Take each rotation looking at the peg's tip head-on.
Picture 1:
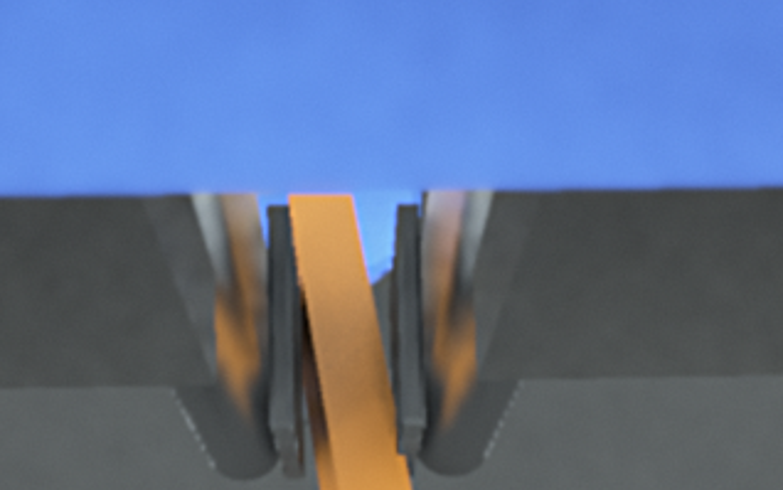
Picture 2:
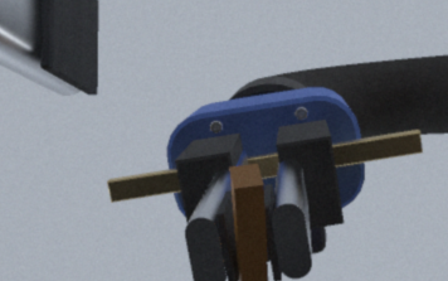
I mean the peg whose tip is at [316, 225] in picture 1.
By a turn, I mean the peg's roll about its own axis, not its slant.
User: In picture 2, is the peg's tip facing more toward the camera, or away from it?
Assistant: toward
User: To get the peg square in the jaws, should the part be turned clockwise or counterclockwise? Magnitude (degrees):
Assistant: 7 degrees clockwise
